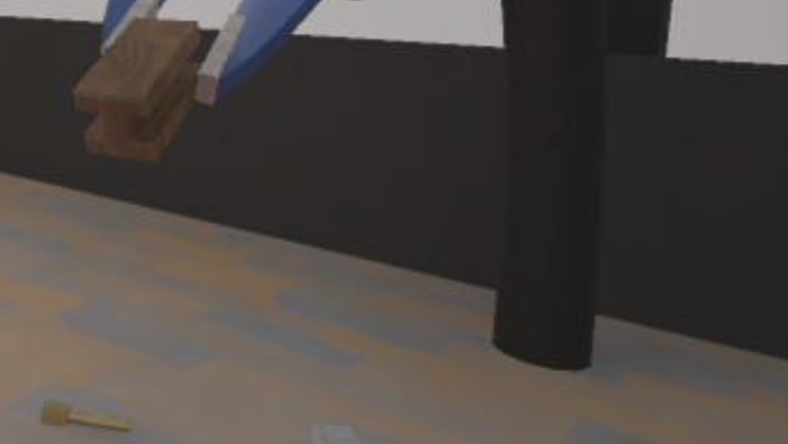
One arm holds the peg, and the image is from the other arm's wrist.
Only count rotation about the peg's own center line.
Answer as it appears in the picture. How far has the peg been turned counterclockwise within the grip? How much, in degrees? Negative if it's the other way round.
16

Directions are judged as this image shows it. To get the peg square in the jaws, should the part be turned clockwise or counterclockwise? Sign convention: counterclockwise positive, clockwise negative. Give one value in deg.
-16
